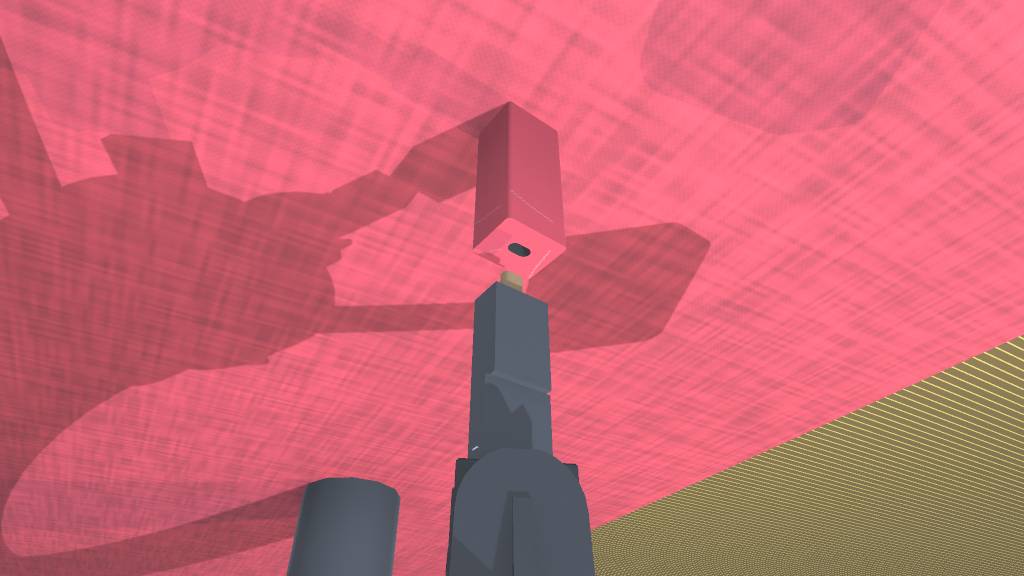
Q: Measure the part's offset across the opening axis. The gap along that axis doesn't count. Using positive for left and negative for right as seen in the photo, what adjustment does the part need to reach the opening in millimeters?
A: -2 mm
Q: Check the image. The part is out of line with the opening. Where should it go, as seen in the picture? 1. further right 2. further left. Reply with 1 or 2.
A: 1
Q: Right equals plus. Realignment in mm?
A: 2 mm
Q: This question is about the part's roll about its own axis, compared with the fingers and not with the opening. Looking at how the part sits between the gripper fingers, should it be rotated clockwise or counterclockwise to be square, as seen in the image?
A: Counterclockwise
